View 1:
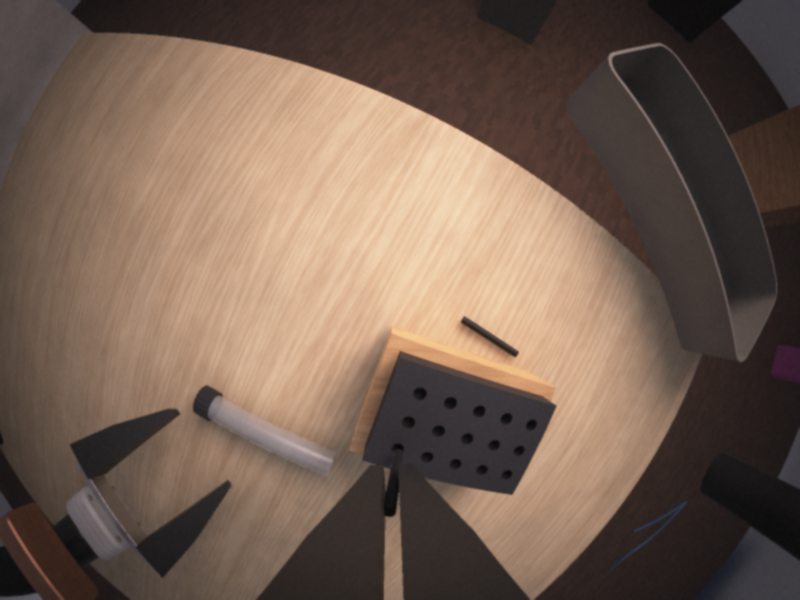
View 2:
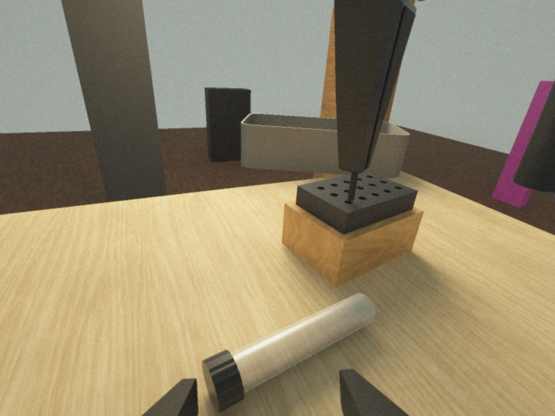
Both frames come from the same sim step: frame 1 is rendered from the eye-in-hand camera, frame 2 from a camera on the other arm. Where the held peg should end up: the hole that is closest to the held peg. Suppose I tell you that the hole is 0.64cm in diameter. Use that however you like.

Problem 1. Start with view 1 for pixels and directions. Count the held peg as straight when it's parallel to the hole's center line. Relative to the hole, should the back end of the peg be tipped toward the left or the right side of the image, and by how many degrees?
Toward the right side, 5.2 degrees

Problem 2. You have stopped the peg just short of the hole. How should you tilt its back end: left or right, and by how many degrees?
Right, 5.2°

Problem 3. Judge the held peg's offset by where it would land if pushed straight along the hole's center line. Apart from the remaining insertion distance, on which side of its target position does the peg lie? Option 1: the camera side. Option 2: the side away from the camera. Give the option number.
2
